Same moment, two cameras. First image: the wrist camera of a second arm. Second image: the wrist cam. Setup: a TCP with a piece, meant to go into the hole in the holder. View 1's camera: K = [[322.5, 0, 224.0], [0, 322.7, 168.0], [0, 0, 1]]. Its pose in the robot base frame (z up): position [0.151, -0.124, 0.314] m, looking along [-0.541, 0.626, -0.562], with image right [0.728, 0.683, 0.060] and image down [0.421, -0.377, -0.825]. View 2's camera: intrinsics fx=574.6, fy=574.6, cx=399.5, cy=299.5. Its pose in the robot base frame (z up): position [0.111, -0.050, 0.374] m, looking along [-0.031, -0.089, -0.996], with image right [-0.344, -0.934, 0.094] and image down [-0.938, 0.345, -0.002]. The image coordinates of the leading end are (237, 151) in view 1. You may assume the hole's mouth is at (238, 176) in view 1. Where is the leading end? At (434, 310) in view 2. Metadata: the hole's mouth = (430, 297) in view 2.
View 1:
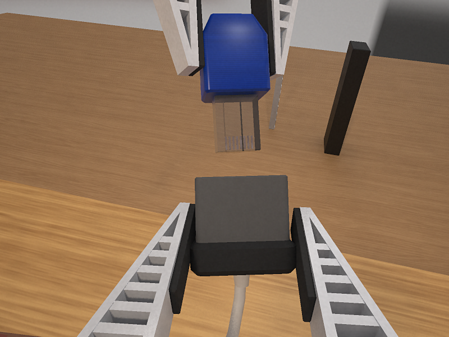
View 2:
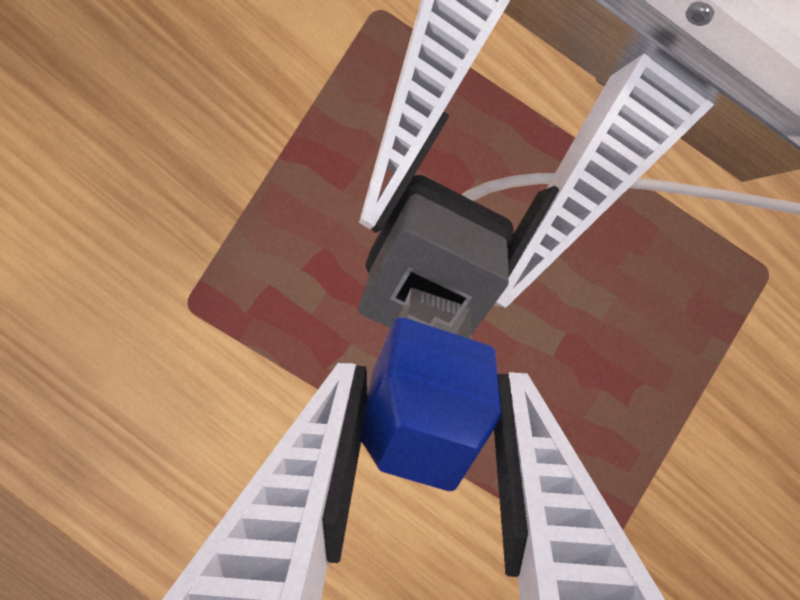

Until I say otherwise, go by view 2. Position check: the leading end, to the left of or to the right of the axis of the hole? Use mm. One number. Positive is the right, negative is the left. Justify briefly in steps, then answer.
Leading end at (434, 310), hole at (430, 297)
Gap along the axis ≈ 6.8 mm
Pushed straight in, it lands at (437, 290)
Its miss has a component of 5.6 px to the right
Scale that way ≈ 5.08 px/mm
Offset = 5.6 / 5.08 = 1.1 mm
Answer: 1.1
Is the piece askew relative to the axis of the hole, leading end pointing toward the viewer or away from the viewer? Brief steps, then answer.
If it were straight, the piece would be seen about 36° from end-on
It's seen about 34° from end-on
Its rear end leans 36 - 34 = 2° toward the viewer, so its leading end points away from the viewer
Answer: away
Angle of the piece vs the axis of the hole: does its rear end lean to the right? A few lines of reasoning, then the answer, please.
Leading end at (434, 310)
30 mm back along its center line: (428, 428)
If it were straight, that would be at (418, 432)
The difference has a component of 10.1 px to the right
At about 6.99 px/mm, that's 10.1 / 6.99 = 1.4 mm
Its rear end leans asin(1.4 / 30) = 3° that way, so its leading end points to the left
Answer: yes
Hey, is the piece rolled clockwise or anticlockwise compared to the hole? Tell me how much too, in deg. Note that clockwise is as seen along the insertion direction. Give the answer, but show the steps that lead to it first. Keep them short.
Across its leading end, its midline runs from (405, 301) to (463, 320)
Matched to the hole, that would run from (406, 298) to (461, 323)
So it's rolled about 7° anticlockwise
Answer: 7 deg anticlockwise
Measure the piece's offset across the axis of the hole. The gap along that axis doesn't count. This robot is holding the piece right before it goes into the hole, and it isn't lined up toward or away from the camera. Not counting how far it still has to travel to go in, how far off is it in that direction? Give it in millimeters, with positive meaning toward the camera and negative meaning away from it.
+2.0 mm
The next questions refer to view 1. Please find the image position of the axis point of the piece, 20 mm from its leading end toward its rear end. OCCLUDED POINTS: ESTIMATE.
(233, 79)
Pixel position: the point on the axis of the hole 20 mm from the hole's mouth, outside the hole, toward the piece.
(236, 106)
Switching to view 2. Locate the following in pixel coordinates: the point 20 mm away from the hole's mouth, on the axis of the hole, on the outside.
(420, 364)
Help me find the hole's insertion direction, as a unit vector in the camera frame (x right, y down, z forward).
[0.13, -0.57, 0.81]
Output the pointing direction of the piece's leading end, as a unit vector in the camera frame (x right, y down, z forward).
[0.08, -0.55, 0.83]
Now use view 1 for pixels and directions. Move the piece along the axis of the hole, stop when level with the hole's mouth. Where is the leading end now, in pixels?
(238, 176)
